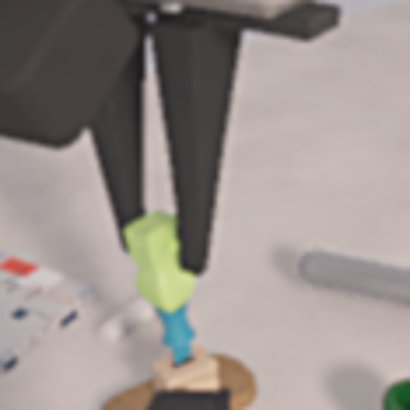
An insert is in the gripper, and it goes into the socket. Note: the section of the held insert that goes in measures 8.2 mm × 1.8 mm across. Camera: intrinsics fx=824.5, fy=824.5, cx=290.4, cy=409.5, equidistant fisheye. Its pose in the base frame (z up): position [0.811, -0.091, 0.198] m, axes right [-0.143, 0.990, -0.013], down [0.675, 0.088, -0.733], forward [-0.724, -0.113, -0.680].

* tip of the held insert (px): (183, 357)
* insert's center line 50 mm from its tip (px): (152, 228)
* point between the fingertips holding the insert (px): (164, 262)
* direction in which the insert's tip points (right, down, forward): [0.11, 0.75, 0.65]
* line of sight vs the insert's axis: 54°
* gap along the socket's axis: 1.4 mm
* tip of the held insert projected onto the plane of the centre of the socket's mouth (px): (184, 361)

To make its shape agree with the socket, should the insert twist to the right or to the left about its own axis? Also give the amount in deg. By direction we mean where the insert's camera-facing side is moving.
Can't tell exactly from this view: probably between 54° left and 0°. A closer look or another angle would help.

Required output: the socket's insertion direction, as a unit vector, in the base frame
[0.00, 0.00, -1.00]

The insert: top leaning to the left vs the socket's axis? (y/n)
yes

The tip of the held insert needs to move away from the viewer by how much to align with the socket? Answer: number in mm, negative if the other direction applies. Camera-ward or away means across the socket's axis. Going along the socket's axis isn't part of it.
-0.6

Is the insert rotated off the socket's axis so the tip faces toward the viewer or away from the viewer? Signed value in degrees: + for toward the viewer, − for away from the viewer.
3

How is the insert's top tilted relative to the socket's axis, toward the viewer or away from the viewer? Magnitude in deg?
away, 3°

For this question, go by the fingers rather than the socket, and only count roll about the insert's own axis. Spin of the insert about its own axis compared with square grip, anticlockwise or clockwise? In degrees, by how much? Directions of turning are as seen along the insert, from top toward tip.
Unclear from this view: probably between 45° clockwise and 9° anticlockwise. A closer look or another angle would help.

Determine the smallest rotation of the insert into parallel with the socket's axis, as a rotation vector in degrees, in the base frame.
[-6, 1, 0]
